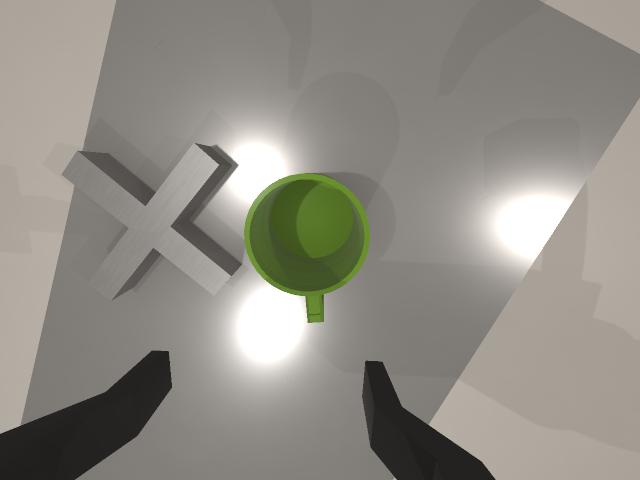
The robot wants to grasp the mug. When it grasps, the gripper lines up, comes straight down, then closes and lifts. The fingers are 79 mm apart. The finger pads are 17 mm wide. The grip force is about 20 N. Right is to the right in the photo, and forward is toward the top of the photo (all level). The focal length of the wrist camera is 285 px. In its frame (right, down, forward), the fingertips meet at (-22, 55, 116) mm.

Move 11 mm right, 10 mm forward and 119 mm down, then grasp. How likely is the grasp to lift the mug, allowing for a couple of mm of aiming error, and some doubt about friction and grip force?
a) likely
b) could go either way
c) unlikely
b

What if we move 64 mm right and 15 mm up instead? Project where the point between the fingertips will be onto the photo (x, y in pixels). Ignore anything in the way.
(437, 405)

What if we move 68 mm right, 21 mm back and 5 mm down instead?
(426, 409)

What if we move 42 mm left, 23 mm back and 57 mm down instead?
(218, 343)

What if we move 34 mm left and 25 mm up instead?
(148, 425)
